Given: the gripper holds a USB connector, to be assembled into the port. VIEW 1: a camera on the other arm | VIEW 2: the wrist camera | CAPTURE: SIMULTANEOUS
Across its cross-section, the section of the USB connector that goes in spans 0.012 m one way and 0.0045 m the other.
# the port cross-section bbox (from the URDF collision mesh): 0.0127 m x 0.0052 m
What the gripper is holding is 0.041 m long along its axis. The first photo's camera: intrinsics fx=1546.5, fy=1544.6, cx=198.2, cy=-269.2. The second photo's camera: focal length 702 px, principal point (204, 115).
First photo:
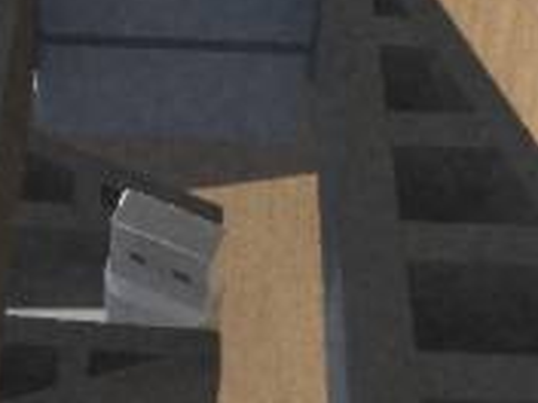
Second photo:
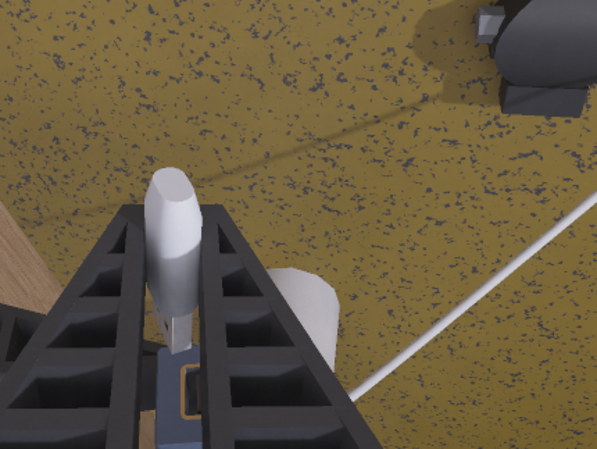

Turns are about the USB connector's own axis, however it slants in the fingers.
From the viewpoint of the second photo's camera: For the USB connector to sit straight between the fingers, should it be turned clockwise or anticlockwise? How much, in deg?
Clockwise, 21°
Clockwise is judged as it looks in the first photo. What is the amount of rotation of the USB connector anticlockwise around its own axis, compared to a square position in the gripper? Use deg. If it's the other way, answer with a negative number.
-21
